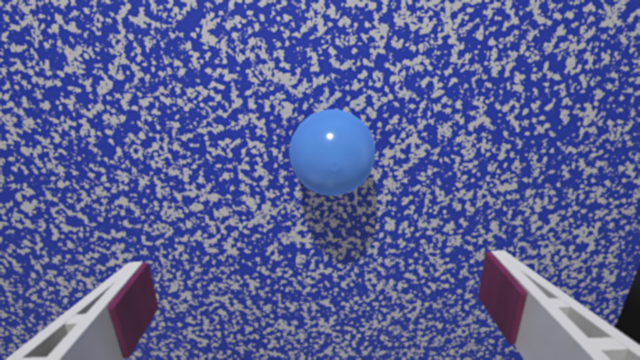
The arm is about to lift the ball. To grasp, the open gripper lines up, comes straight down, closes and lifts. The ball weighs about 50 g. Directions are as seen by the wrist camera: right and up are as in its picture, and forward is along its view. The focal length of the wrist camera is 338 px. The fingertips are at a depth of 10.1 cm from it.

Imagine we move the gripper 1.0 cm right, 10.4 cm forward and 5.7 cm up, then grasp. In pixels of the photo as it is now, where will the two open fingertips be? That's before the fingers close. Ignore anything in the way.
(254, 136) and (414, 132)

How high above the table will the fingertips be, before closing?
3.2 cm

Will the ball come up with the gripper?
Yes.

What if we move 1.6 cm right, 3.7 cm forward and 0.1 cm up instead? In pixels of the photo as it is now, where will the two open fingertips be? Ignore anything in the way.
(239, 254) and (477, 246)

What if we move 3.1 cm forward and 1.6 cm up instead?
(193, 218) and (443, 210)
